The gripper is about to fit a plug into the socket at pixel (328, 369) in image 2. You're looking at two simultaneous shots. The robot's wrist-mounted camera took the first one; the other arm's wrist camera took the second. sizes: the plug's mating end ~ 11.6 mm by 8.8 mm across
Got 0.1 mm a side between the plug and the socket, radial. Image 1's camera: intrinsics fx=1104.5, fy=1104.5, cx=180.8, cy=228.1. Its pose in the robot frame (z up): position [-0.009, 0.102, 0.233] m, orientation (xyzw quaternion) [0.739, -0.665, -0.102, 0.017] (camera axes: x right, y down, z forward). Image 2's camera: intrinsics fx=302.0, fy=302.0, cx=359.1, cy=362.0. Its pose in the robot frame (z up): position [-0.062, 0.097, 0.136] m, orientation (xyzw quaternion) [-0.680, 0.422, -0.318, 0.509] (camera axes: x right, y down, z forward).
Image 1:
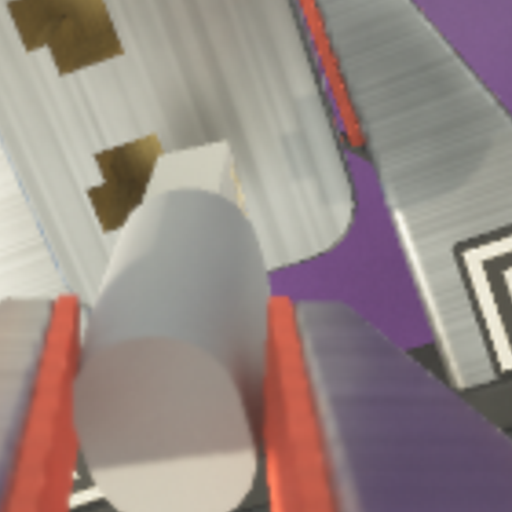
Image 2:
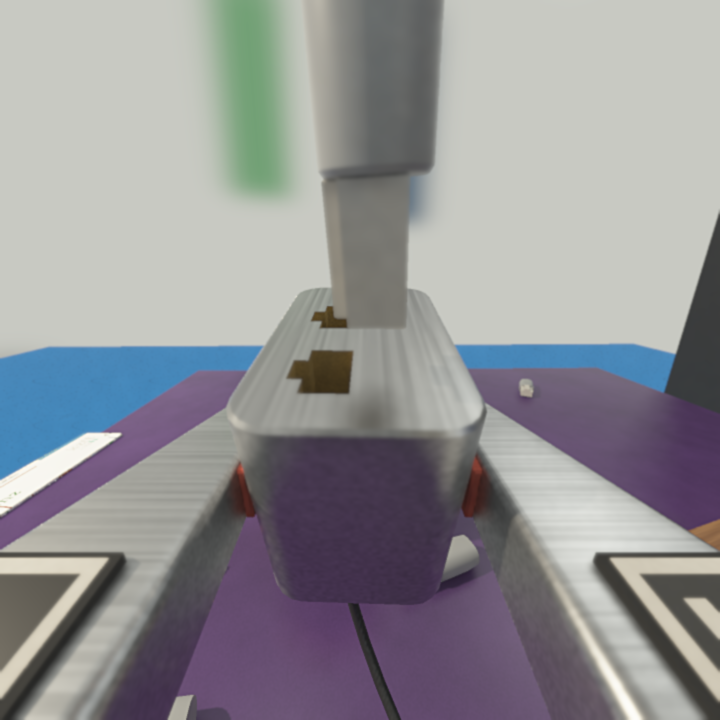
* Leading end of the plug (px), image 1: (209, 204)
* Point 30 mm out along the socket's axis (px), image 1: (117, 334)

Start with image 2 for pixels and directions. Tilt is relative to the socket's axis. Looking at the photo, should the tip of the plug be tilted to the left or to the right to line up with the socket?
To the left.

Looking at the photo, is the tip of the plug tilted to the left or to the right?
To the right.
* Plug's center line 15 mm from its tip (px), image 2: (377, 176)
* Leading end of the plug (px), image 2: (379, 311)
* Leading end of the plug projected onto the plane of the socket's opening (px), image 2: (377, 369)

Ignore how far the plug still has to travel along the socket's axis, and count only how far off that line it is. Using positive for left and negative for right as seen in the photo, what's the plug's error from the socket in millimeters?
-7.2 mm
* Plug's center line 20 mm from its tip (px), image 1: (190, 298)
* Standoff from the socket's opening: 8.9 mm
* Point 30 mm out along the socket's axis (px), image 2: (310, 100)
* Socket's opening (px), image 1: (145, 195)

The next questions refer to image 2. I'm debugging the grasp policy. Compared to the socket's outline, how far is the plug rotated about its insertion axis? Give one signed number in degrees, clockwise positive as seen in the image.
5.3°

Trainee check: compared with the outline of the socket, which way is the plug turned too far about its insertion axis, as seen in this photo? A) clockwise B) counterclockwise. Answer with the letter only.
A

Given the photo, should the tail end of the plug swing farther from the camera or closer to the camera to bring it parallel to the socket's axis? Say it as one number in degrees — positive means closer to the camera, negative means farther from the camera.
1.4
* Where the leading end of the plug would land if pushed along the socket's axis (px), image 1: (210, 172)

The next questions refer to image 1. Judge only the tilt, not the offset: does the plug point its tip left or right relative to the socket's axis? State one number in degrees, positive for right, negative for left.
3.0
